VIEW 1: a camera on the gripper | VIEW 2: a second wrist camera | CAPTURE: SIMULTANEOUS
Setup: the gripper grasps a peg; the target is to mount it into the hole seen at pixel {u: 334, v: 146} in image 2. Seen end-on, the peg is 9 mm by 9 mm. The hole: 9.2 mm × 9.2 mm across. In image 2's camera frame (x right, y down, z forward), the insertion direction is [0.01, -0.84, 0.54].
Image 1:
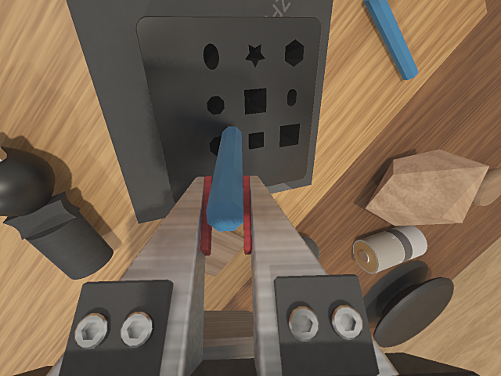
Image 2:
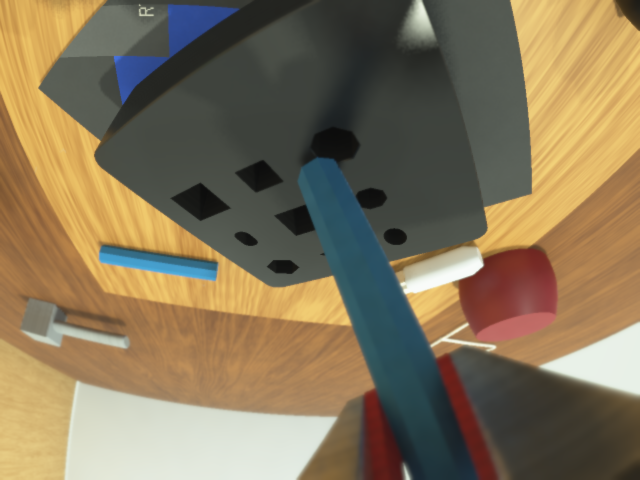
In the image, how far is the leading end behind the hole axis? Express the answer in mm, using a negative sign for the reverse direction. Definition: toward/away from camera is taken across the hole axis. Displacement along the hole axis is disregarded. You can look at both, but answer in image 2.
7.0
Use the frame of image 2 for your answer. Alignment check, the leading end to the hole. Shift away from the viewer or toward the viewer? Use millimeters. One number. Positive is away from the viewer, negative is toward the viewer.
-7.0
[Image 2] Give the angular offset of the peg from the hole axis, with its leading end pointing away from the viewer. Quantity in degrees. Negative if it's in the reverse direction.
8.6
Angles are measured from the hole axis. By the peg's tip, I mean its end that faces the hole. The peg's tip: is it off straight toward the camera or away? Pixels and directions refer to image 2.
Away, by 8.6°.
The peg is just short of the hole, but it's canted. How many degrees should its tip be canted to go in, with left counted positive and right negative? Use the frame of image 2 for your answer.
-16.5°
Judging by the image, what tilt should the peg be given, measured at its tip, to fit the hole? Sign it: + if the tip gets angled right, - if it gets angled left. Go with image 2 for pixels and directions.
16.5°
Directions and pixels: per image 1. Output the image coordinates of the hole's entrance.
(219, 146)
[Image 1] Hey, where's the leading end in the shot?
(232, 136)
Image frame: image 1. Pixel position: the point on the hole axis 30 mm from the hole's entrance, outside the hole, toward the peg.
(239, 172)
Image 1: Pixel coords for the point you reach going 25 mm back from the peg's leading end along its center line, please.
(230, 156)
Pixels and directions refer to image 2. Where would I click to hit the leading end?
(319, 175)
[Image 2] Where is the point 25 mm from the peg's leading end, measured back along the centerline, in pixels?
(360, 265)
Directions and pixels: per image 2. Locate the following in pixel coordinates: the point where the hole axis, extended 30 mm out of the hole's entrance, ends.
(338, 282)
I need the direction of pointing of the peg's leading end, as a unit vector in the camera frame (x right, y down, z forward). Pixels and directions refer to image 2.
[-0.27, -0.72, 0.64]
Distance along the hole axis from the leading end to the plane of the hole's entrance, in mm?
1.6 mm
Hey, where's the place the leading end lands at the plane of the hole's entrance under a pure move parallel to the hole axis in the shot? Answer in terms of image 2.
(319, 170)
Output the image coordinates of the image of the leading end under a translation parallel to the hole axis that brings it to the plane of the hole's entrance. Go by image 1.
(231, 135)
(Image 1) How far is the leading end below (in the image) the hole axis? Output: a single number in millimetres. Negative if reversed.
-4.9
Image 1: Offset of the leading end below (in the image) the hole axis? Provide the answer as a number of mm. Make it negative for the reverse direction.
-4.9
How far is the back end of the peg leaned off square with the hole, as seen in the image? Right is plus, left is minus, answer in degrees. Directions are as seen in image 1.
-18.5°
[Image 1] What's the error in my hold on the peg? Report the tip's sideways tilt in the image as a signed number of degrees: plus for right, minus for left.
18.5°
